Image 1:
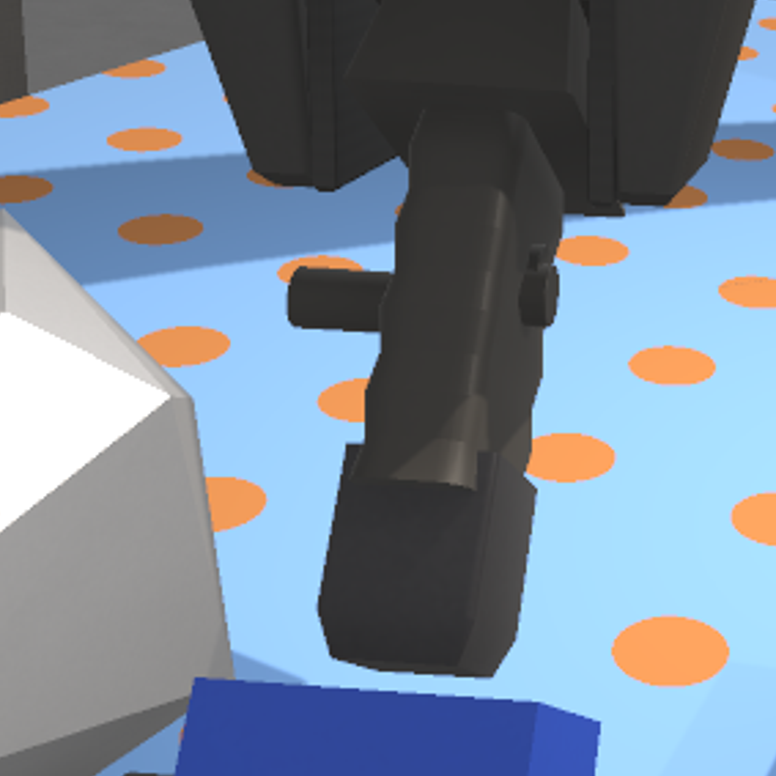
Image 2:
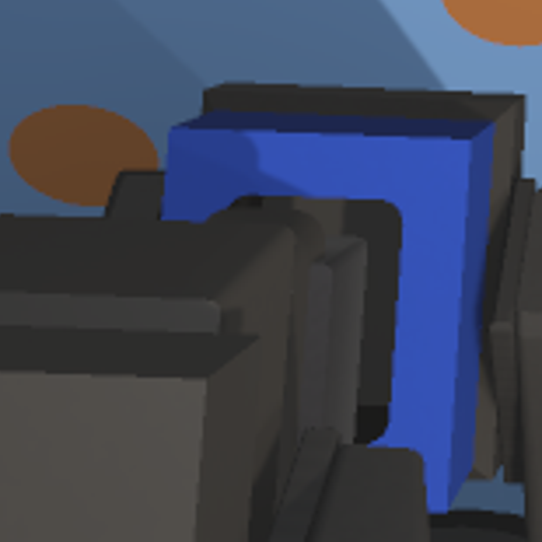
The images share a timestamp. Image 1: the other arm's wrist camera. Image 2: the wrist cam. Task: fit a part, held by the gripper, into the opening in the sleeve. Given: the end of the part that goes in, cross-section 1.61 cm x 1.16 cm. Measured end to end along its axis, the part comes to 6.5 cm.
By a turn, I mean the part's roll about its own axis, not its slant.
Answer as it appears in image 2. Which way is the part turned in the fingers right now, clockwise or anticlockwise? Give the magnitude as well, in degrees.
Anticlockwise, 2°
